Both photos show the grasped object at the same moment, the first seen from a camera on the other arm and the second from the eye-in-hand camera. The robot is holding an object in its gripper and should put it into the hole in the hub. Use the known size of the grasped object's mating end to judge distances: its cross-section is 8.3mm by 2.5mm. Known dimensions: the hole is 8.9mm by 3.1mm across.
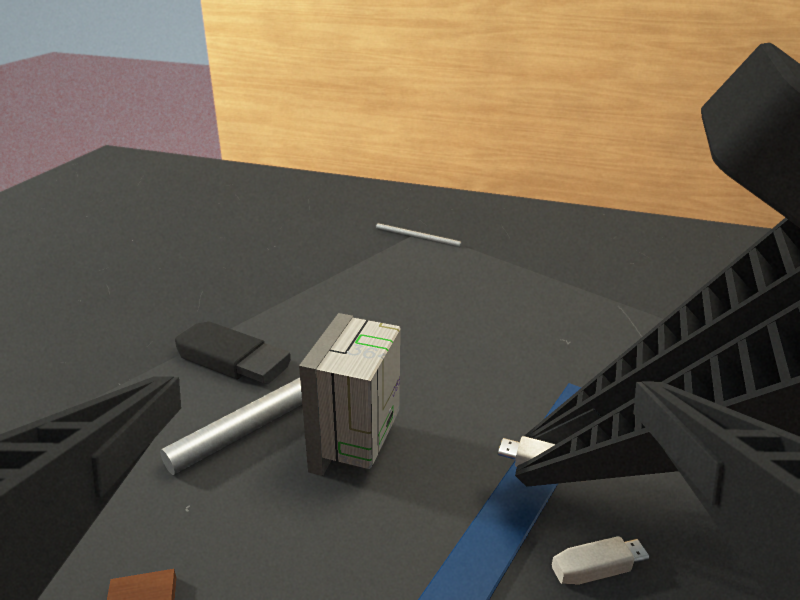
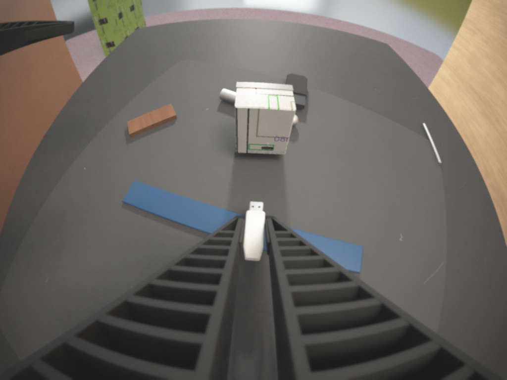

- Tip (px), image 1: [500, 446]
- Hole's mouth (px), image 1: [389, 419]
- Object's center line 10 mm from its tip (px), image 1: [526, 453]
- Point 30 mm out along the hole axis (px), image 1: [460, 434]
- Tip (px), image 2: [256, 202]
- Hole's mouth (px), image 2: [267, 148]
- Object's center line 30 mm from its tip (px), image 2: [252, 253]
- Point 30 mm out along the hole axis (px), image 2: [268, 183]
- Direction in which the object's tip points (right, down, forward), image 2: [0.07, -0.86, 0.51]
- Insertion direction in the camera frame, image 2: [0.01, -0.86, 0.51]
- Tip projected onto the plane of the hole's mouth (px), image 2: [256, 142]
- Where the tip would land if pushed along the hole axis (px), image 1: [383, 420]
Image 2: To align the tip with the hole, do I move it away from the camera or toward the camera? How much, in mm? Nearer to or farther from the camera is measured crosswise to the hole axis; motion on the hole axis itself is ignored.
Away, 6.7 mm
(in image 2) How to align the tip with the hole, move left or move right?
Right
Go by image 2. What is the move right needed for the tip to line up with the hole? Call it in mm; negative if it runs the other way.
7.3
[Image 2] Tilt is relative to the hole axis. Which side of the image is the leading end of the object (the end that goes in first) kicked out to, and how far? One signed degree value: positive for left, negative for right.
-3°
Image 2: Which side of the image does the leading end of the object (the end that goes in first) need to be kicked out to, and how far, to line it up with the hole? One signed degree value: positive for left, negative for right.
3°
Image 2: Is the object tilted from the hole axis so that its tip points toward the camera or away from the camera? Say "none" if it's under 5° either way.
none
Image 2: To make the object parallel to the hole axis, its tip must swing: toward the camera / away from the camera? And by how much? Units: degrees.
0°
